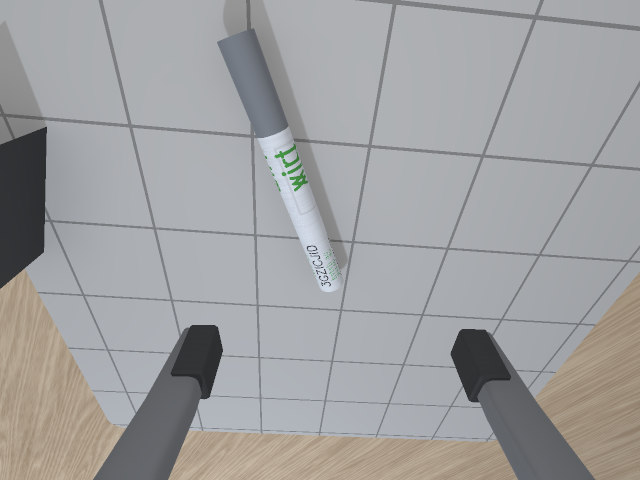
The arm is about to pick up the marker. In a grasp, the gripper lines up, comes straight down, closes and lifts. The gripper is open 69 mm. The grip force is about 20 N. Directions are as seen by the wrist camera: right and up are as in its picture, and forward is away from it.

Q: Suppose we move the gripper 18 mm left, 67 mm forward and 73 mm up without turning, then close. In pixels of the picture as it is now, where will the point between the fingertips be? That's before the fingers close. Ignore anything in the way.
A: [295, 154]

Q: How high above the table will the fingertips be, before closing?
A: 5 mm

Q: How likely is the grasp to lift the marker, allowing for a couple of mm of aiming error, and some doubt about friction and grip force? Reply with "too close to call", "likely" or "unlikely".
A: likely

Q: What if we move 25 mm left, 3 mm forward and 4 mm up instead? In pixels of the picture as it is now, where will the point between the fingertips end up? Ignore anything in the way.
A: [255, 323]

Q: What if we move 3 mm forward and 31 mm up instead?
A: [337, 236]

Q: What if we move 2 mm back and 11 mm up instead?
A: [338, 303]

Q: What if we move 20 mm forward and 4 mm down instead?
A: [335, 333]

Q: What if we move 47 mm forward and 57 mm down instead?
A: [332, 435]

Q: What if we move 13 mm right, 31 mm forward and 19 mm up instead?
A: [366, 266]

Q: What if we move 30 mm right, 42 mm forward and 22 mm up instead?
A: [402, 258]

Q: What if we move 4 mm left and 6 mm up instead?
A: [326, 318]
